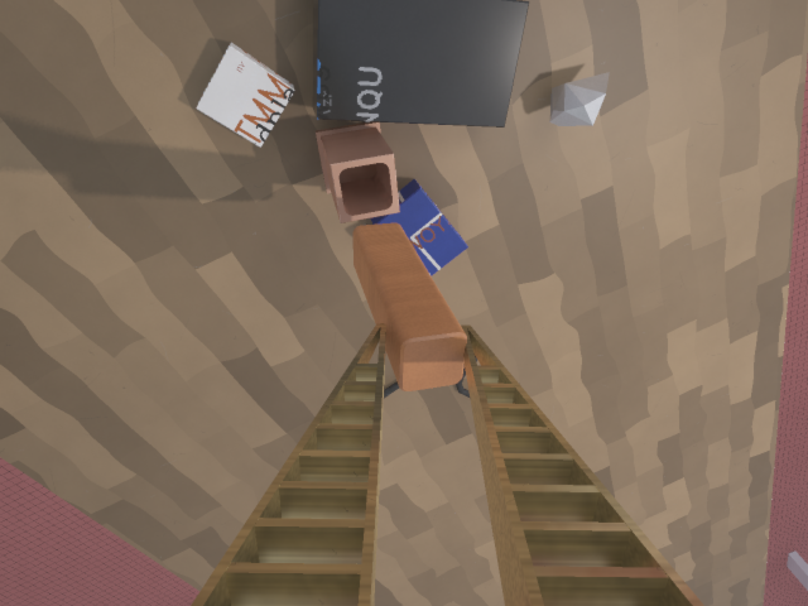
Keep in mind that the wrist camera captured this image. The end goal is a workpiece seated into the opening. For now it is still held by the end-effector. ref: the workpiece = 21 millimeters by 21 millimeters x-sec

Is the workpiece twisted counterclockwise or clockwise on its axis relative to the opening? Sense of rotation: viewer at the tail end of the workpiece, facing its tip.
clockwise
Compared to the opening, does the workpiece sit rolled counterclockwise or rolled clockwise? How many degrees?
8 deg clockwise
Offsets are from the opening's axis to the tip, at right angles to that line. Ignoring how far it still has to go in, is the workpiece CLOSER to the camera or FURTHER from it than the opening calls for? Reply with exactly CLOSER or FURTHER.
FURTHER
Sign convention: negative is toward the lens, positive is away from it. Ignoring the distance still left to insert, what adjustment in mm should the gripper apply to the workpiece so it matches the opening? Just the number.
-15
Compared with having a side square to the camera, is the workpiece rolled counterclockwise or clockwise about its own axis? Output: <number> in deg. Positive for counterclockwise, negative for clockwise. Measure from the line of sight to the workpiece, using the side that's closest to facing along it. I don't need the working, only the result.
-23
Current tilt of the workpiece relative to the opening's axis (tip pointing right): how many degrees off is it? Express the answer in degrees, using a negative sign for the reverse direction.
-2
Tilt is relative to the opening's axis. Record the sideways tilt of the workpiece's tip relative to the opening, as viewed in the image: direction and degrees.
Left, 2°
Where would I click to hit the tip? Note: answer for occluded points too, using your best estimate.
(377, 245)
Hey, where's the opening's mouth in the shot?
(366, 189)
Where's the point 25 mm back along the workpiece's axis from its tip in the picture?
(390, 274)
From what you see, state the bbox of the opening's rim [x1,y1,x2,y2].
[337, 161, 393, 217]
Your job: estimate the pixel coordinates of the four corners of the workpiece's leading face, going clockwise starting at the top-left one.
(354, 226), (399, 223), (398, 263), (355, 267)
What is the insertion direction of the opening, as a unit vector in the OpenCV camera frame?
[-0.23, -0.54, 0.81]
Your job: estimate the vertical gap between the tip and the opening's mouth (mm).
23
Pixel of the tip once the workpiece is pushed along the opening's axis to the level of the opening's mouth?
(367, 222)
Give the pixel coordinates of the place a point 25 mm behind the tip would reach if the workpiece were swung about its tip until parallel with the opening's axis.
(388, 275)
